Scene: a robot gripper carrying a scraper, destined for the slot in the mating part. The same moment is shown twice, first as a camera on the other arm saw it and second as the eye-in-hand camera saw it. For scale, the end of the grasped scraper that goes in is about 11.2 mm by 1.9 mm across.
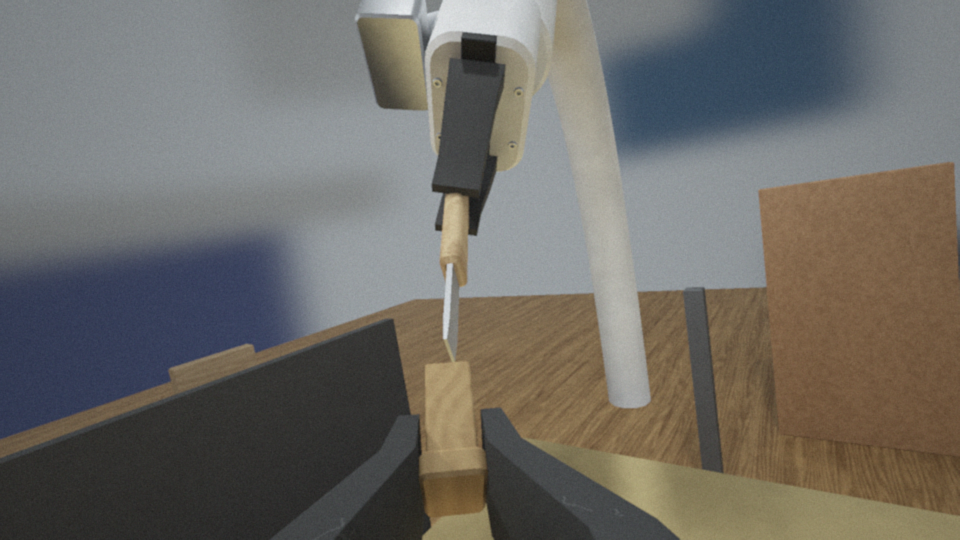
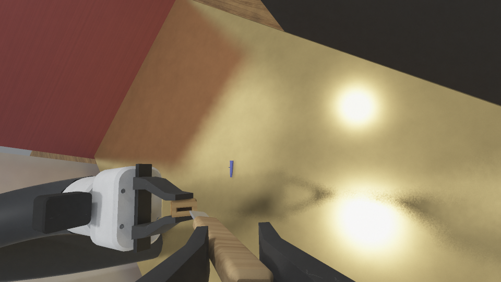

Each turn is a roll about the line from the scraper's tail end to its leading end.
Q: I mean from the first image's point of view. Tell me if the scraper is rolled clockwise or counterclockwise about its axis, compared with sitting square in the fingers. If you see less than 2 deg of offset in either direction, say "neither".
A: counterclockwise
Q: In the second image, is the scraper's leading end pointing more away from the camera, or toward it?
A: away
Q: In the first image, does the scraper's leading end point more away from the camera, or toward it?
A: toward
